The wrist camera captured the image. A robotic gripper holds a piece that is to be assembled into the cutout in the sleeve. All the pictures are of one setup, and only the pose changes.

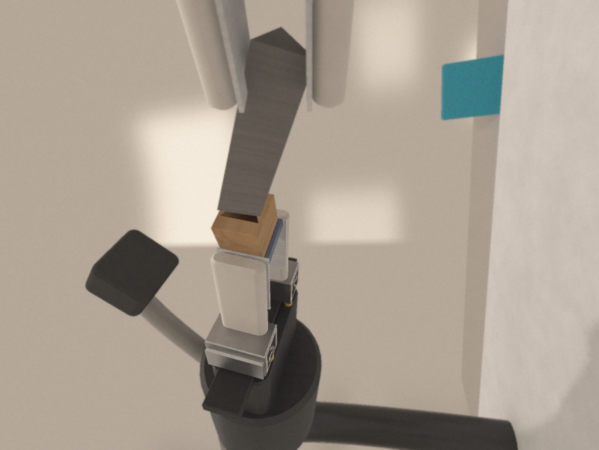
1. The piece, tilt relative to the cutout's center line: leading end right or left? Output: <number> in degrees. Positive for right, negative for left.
-21.0
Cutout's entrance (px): [243, 210]

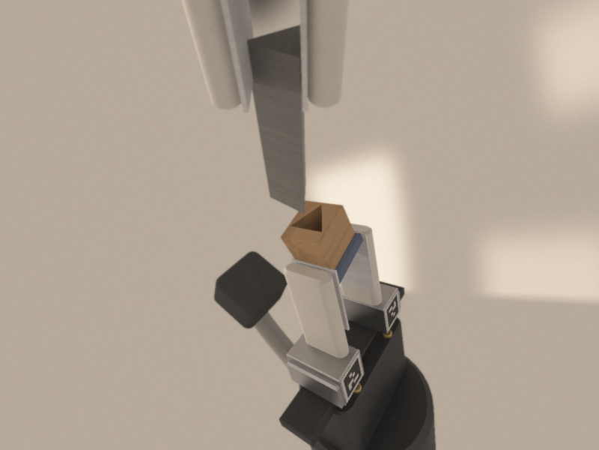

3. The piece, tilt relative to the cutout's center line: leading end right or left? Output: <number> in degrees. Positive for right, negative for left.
-15.5

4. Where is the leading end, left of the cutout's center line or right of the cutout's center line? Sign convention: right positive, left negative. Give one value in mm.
-1.6

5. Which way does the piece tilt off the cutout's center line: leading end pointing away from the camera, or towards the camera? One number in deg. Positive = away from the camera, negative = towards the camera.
18.3
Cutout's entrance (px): [311, 220]

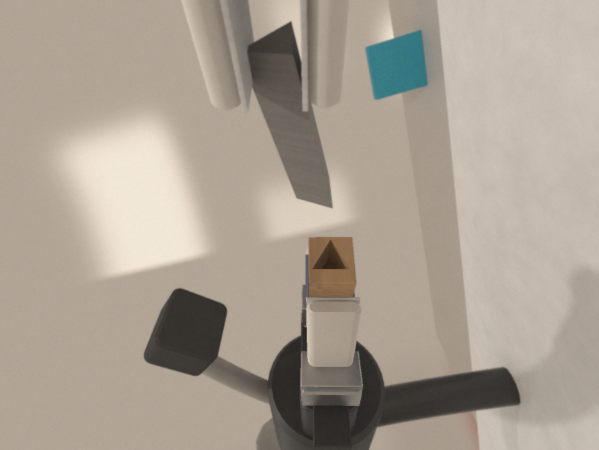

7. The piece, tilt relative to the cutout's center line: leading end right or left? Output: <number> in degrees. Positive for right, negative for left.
11.7

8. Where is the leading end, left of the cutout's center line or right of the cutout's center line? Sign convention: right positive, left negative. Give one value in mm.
-6.0
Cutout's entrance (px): [331, 258]
